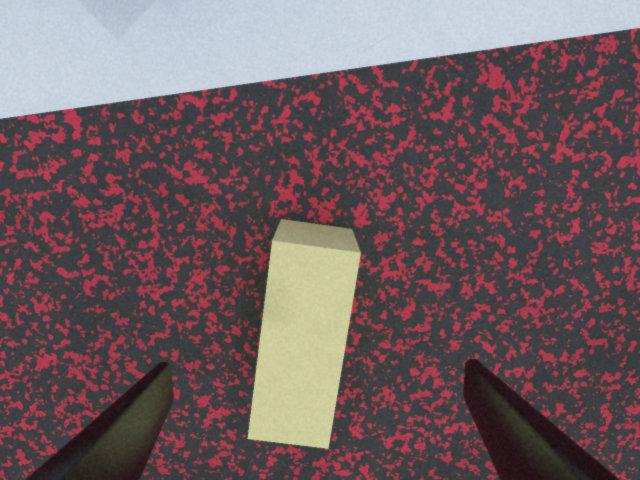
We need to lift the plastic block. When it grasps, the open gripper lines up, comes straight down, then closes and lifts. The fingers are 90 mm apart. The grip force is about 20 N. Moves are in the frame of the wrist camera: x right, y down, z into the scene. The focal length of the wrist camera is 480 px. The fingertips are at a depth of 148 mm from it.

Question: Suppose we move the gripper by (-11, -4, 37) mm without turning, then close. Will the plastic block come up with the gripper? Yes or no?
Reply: Yes

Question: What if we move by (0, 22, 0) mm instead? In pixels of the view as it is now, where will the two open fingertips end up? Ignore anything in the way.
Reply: (172, 454) and (464, 451)

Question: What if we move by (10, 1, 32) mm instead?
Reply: (224, 359) and (464, 356)

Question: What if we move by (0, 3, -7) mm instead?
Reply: (165, 397) and (470, 394)
